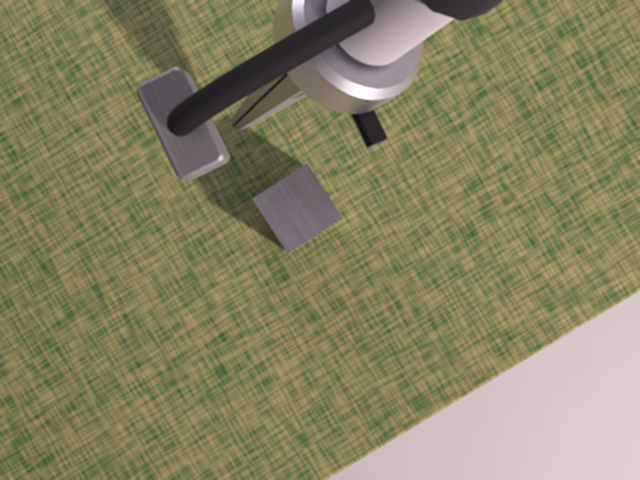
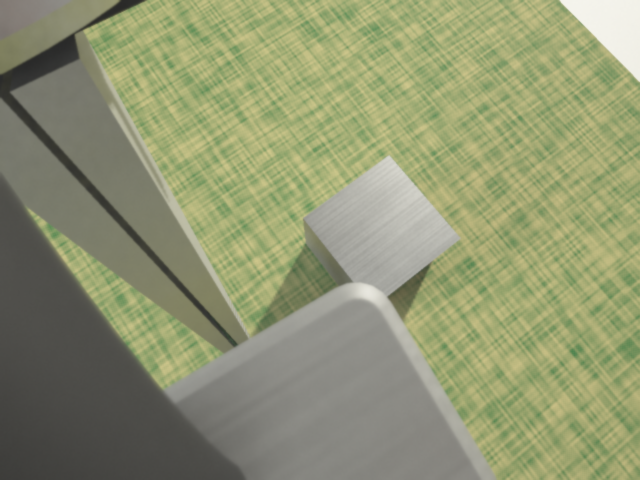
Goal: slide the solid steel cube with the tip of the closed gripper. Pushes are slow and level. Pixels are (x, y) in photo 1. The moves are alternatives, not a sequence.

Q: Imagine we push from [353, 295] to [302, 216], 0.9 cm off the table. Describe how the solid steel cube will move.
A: It slides along with almost no turn.

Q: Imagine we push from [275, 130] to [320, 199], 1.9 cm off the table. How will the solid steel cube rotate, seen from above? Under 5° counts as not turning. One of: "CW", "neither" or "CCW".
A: CW

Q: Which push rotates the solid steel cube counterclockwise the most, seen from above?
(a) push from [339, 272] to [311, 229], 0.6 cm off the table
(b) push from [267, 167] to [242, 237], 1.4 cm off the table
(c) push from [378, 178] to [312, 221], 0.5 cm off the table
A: (b)

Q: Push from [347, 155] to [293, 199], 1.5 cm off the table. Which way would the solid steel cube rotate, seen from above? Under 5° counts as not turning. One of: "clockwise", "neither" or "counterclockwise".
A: counterclockwise

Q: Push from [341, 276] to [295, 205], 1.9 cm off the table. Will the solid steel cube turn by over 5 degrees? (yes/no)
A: no

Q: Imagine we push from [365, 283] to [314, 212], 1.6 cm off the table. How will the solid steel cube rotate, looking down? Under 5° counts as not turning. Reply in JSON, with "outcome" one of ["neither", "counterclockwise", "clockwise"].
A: {"outcome": "counterclockwise"}
